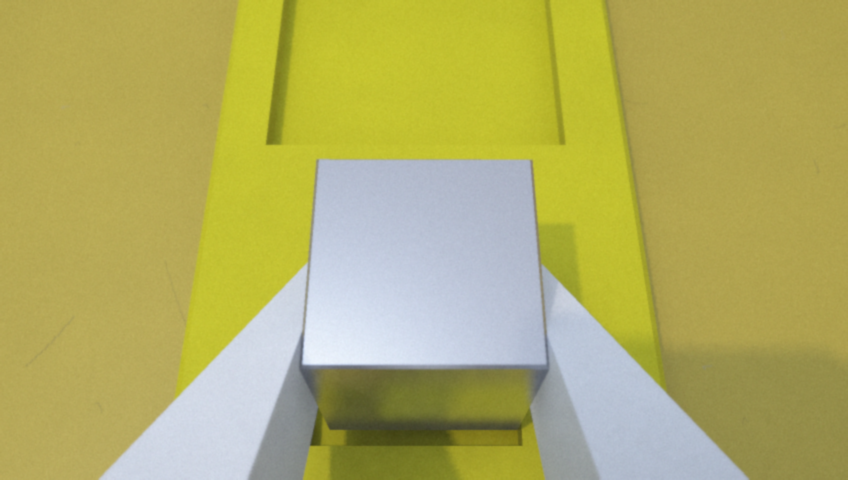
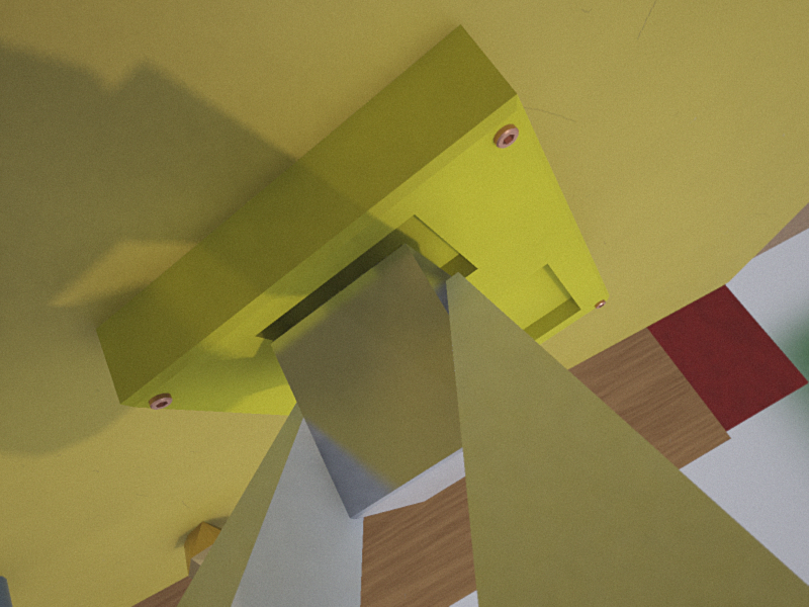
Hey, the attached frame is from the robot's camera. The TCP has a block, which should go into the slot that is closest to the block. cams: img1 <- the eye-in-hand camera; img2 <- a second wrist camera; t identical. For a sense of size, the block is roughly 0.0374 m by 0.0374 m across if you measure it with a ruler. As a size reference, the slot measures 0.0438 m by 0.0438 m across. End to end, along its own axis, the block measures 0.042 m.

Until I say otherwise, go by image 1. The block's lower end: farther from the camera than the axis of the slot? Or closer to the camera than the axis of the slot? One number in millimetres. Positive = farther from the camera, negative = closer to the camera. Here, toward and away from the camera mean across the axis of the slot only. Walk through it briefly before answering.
Image 1: leading end at x=423, y=341, slot at x=414, y=342
Image 2: leading end at x=373, y=309, slot at x=377, y=299
Let g be the gap along the axis, d the offset away from image 1's camera, and s the offset to the right in image 1
s ≈ 1.9 mm
In image 1 it looks 0.0 mm out along the axis: 0.33 g + 0.94 d - 0.02 s = 0.0
In image 2 it looks 1.8 mm out along the axis: 0.91 g + 0.39 d + 0.13 s = 1.8
Solving: g = 2.0 mm, d = -0.7 mm
Final answer: -0.7
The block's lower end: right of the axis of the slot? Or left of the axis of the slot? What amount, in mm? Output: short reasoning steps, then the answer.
Leading end at x=423, y=341, slot at x=414, y=342
Gap along the axis ≈ 2.0 mm
Pushed straight in, it lands at x=423, y=344
Its miss has a component of 9.0 px right
Scale that way ≈ 4.66 px/mm
Offset = 9.0 / 4.66 = 1.9 mm
Final answer: right, 1.9 mm
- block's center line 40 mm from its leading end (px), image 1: x=424, y=259
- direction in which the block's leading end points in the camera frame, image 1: [0.00, 0.46, 0.89]
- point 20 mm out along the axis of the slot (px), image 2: x=416, y=368
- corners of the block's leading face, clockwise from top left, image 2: x=272, y=340, x=403, y=243, x=459, y=283, x=352, y=359
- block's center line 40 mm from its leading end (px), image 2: x=456, y=459
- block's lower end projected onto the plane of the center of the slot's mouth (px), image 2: x=370, y=303
